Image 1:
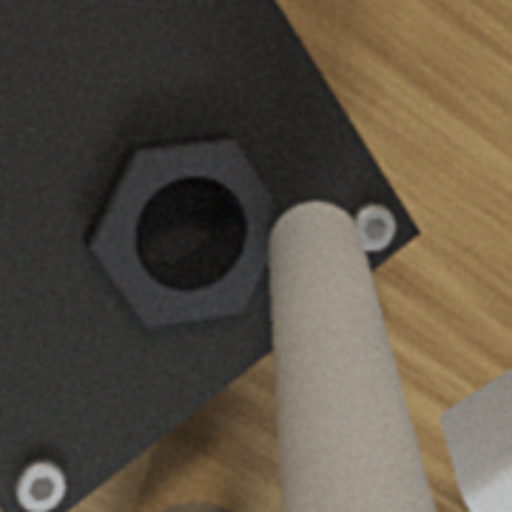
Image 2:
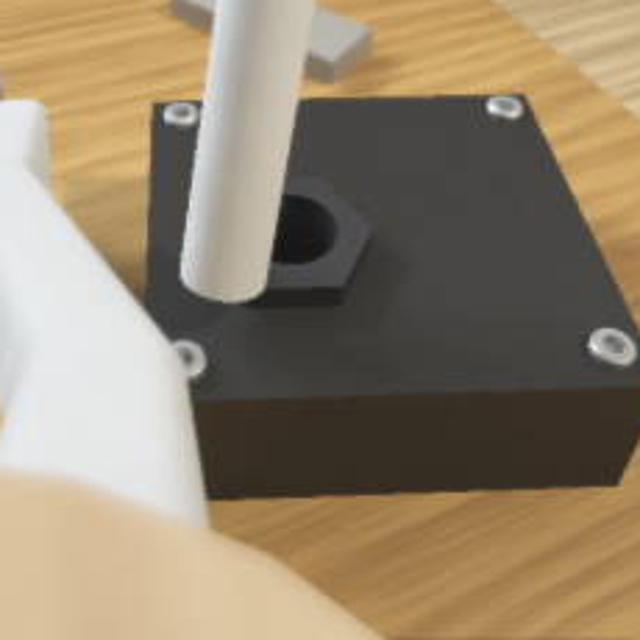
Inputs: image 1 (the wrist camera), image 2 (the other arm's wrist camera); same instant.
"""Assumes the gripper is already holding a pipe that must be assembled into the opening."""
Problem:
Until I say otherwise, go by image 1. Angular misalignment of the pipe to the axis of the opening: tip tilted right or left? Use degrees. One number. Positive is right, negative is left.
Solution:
17
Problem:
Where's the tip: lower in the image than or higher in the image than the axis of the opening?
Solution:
Lower
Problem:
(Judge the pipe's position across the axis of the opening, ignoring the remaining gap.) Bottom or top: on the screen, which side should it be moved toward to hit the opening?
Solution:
top
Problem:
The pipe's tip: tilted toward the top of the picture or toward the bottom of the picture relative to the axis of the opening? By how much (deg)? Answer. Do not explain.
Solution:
1° up
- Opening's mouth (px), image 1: (191, 233)
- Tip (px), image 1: (315, 248)
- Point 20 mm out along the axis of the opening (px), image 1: (238, 278)
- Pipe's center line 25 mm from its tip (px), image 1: (326, 316)
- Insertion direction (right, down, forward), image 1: [-0.35, -0.04, 0.94]
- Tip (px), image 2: (222, 276)
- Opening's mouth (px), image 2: (289, 228)
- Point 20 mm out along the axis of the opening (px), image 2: (296, 126)
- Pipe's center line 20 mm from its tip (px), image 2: (243, 146)
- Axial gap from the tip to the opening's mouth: 2.9 mm
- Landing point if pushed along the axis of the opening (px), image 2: (222, 290)
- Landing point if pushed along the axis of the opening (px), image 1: (307, 242)
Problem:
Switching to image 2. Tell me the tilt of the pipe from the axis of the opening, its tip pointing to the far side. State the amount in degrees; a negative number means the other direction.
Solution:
-16
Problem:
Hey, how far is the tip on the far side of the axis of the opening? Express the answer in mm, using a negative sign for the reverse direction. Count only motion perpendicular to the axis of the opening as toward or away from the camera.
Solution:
-12.6
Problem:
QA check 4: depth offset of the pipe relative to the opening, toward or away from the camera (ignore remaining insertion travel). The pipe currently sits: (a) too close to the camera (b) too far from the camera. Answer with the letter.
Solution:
a
